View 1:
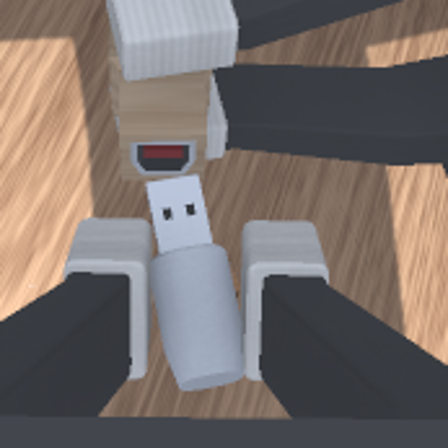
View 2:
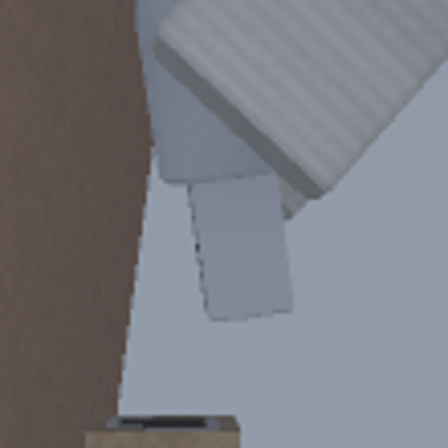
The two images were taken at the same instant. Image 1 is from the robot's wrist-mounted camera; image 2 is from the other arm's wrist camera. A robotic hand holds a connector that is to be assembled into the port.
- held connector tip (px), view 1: (172, 186)
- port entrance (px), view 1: (163, 158)
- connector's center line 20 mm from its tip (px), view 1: (197, 308)
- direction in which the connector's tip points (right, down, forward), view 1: [-0.20, -0.94, 0.27]
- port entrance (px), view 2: (162, 422)
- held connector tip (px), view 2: (248, 309)
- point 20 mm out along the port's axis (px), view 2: (162, 193)
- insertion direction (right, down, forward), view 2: [0.00, 0.98, 0.21]
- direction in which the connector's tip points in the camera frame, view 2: [0.15, 0.92, 0.36]
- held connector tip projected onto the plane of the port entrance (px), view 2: (247, 424)
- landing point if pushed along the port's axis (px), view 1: (170, 132)
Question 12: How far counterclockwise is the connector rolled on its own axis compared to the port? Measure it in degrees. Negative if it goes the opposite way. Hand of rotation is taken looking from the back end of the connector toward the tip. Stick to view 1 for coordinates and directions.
1.9
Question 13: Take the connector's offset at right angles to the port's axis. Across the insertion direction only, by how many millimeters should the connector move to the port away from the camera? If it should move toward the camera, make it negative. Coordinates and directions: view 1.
+7.5 mm
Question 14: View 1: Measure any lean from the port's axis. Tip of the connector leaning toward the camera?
Yes
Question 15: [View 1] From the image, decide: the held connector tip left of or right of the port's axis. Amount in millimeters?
1.3 mm right
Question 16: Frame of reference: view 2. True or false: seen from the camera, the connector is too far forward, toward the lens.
True
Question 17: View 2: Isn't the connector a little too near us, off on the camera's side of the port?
Yes
